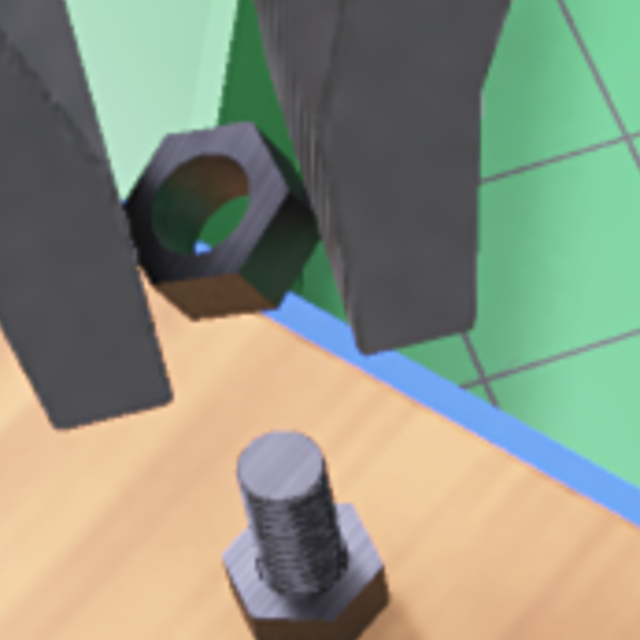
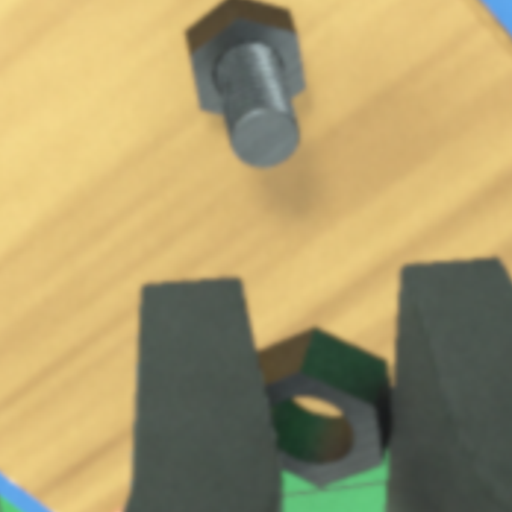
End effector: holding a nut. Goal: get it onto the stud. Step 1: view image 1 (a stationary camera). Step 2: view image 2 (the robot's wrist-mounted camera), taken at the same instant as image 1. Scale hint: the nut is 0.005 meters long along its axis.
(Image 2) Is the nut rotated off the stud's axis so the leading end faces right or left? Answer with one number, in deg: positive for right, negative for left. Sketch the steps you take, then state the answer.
Leading end at (326, 382)
10 mm back along its center line: (292, 481)
If it were straight, that would be at (350, 478)
The difference has a component of 57.2 px left
At about 15.12 px/mm, that's 57.2 / 15.12 = 3.8 mm
Its back end leans asin(3.8 / 10) = 22° that way, so its leading end points right
=> +22
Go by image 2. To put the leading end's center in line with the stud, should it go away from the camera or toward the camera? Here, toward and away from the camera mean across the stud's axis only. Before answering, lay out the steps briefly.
Image 2: leading end at (326, 382), stud at (265, 139)
Image 1: leading end at (244, 243), stud at (280, 464)
Let g be the gap along the axis, d the offset away from image 2's camera, and s the offset to the right in image 2
s ≈ -0.1 mm
In image 2 it looks 17.8 mm out along the axis: 0.54 g + 0.84 d = 17.8
In image 1 it looks 12.9 mm out along the axis: 0.58 g - 0.78 d + 0.21 s = 12.9
Solving: g = 27.2 mm, d = 3.7 mm
=> toward
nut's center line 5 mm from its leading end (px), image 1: (201, 203)
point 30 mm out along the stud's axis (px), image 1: (210, 166)
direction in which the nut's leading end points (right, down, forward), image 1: [0.31, 0.32, 0.90]
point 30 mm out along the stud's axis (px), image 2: (324, 369)
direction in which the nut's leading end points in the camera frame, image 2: [0.32, -0.62, 0.72]
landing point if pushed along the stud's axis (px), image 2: (273, 176)
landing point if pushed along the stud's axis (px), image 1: (304, 506)
